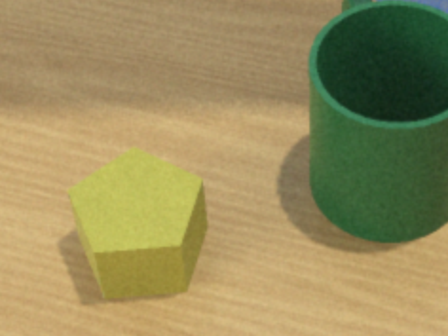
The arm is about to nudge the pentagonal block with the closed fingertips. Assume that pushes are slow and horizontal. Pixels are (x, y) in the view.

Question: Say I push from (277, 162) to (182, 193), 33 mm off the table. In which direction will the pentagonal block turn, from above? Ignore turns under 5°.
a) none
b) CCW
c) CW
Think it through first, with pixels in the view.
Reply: In the view, it goes mostly left.
The center of mass is at (140, 226). Projected to the push's height, it's at (137, 210).
The push's line passes through the center of mass.
Pushing left, through the center of mass, slides it with almost no turn.
Answer: a
